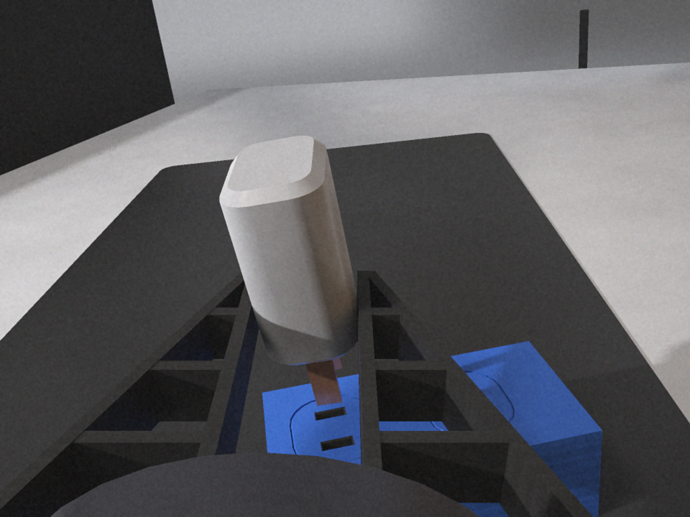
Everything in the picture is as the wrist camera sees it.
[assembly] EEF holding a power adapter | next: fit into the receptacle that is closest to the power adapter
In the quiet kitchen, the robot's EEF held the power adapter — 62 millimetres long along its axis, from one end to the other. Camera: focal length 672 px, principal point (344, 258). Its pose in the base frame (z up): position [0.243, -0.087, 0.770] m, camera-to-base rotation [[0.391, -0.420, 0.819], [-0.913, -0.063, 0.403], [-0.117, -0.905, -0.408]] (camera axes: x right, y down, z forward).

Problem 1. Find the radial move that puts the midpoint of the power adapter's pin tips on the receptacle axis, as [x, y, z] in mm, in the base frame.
[0.0, 0.9, 0.0]

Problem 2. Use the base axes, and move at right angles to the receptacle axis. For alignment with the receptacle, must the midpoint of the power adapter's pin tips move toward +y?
Yes

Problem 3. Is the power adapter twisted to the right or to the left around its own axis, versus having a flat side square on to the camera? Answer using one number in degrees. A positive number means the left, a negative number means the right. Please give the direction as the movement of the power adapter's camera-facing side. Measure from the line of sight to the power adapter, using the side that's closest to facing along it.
10

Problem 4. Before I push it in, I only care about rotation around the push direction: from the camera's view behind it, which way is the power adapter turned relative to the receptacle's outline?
Clockwise

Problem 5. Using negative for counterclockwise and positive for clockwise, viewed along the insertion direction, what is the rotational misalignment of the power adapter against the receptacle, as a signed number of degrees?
+10°

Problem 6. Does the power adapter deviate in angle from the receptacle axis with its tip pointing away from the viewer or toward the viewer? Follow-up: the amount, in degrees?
Away, 6°

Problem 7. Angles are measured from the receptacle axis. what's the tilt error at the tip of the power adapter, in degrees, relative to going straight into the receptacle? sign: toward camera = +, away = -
-6°

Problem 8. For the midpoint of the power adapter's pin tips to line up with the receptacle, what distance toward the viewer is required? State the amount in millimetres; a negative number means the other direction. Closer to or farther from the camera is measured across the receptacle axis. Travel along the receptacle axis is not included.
-0.5

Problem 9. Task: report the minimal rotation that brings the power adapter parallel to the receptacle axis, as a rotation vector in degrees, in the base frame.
[1, 8, 0]

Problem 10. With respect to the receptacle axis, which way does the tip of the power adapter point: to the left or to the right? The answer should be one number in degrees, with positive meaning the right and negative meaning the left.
4

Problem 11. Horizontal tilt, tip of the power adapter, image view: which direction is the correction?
Left
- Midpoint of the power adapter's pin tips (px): (330, 385)
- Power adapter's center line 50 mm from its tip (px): (286, 213)
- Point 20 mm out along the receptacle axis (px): (323, 364)

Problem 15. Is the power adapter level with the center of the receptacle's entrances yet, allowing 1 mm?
No
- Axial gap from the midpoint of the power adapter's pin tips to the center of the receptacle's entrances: 13.7 mm
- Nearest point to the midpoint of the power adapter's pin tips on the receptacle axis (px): (327, 385)
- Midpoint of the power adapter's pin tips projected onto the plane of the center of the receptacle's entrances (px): (336, 428)
